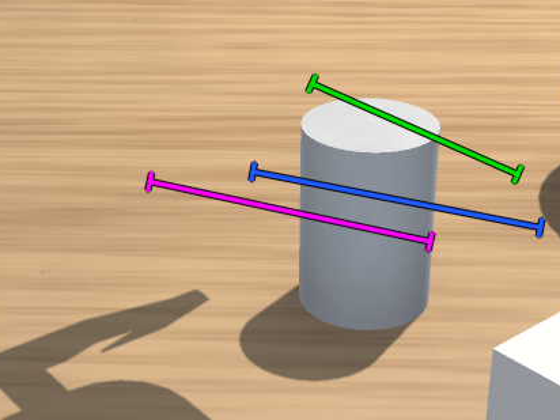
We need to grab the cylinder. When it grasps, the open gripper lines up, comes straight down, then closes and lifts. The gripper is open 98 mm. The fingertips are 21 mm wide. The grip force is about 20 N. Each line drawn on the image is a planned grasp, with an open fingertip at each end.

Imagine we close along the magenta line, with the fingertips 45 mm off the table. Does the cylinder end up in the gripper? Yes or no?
No
